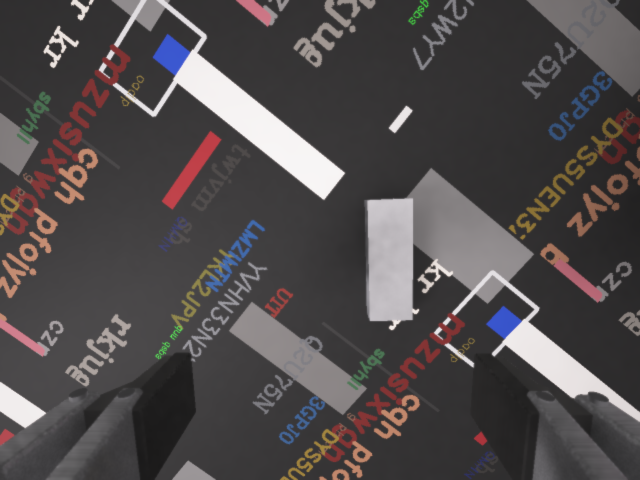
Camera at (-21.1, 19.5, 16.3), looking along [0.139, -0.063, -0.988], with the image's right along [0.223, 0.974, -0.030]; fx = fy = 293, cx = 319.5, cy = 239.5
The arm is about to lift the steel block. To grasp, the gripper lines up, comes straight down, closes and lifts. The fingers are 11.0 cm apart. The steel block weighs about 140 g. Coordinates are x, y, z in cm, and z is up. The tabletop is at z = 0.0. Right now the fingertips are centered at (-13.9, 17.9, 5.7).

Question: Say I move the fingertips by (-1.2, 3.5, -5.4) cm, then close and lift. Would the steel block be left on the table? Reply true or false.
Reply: false

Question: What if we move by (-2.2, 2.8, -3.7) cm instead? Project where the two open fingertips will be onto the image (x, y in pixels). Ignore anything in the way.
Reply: (267, 288) and (486, 287)

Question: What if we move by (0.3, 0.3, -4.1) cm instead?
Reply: (235, 338) and (441, 339)

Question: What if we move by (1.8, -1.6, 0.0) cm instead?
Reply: (169, 430) and (437, 433)

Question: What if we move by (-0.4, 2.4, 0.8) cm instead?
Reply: (243, 374) and (548, 376)
